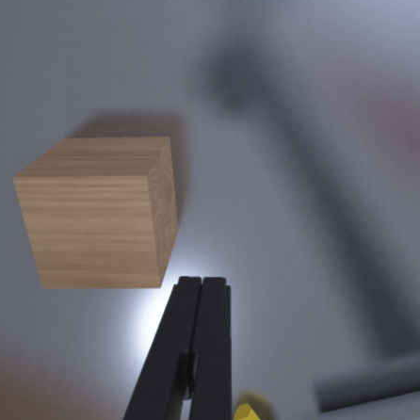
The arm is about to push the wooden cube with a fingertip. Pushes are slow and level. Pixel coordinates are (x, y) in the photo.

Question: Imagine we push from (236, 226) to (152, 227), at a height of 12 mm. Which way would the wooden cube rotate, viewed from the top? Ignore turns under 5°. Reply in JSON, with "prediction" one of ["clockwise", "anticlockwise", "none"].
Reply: {"prediction": "clockwise"}
